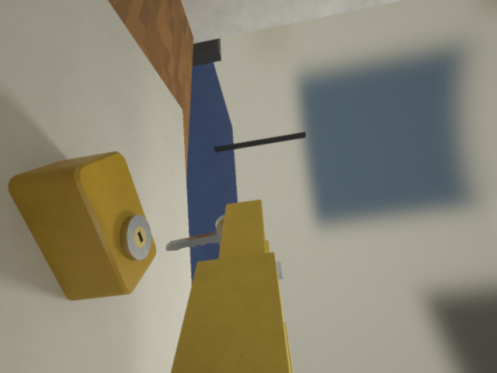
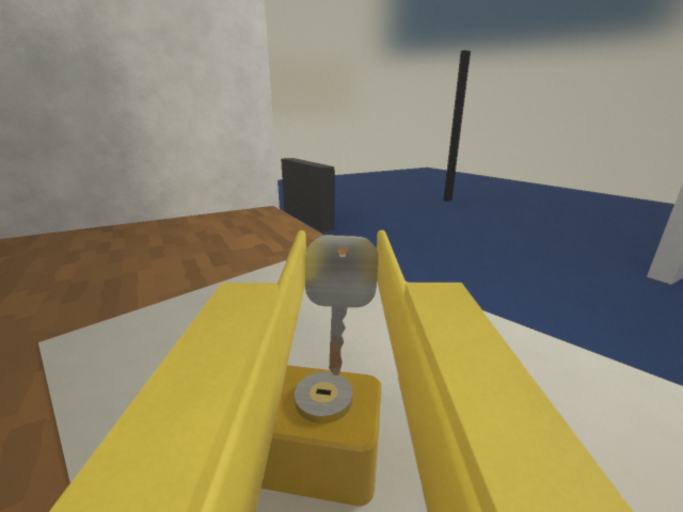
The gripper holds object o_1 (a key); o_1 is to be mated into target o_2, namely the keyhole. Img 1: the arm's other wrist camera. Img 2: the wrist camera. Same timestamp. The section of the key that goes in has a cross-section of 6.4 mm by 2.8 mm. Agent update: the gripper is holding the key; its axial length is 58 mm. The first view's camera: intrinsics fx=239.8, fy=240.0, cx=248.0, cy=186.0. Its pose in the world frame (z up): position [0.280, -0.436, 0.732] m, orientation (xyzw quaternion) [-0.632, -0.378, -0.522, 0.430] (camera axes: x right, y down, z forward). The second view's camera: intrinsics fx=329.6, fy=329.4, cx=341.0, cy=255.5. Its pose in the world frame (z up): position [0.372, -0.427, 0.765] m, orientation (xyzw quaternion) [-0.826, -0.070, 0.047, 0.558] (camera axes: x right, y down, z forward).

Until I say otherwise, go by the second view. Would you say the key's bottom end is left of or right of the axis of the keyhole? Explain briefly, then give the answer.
Tip at (336, 373), keyhole at (323, 392)
Gap along the axis ≈ 15.7 mm
Pushed straight in, it lands at (336, 402)
Its miss has a component of 12.7 px right
Scale that way ≈ 2.27 px/mm
Offset = 12.7 / 2.27 = 5.6 mm
Final answer: right

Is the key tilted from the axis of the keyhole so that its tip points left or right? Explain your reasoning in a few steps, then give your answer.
Tip at (336, 373)
50 mm back along its center line: (342, 256)
If it were straight, that would be at (335, 262)
The difference has a component of 7.6 px right
At about 2.69 px/mm, that's 7.6 / 2.69 = 2.8 mm
Its tail end leans asin(2.8 / 50) = 3° that way, so its tip points left
Final answer: left

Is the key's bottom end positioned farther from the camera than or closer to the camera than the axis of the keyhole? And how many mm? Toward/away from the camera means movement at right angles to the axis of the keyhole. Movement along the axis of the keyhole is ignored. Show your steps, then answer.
The second view: tip at (336, 373), keyhole at (323, 392)
The first view: tip at (166, 248), keyhole at (140, 236)
Let g be the gap along the axis, d the offset away from the second view's camera, and s the offset to the right in the second view
s ≈ 5.6 mm
In the second view it looks 6.8 mm out along the axis: 0.72 g + 0.7 d - 0.02 s = 6.8
In the first view it looks 8.3 mm across the axis (down is positive): -0.65 d + 0.76 s = 8.3
Solving: g = 15.6 mm, d = -6.2 mm
Final answer: 6.2 mm closer

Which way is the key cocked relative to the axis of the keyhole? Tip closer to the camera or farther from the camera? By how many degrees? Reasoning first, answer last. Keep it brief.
Tip at (336, 373)
50 mm back along its center line: (342, 256)
If it were straight, that would be at (335, 262)
The difference has a component of 8.8 px farther from the camera
At about 1.04 px/mm, that's 8.8 / 1.04 = 8.5 mm
Its tail end leans asin(8.5 / 50) = 10° that way, so its tip points closer to the camera
Final answer: 10° closer

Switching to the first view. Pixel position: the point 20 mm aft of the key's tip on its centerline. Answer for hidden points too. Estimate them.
(200, 240)

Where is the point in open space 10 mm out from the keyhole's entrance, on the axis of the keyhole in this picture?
(156, 234)

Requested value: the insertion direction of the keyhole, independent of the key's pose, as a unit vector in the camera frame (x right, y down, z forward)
[-0.99, 0.15, 0.08]

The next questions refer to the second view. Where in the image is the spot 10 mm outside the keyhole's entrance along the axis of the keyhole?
(323, 374)

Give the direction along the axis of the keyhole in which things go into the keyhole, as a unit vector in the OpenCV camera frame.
[0.00, 0.93, 0.37]

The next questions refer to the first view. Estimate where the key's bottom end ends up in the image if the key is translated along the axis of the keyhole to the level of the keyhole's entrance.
(140, 251)
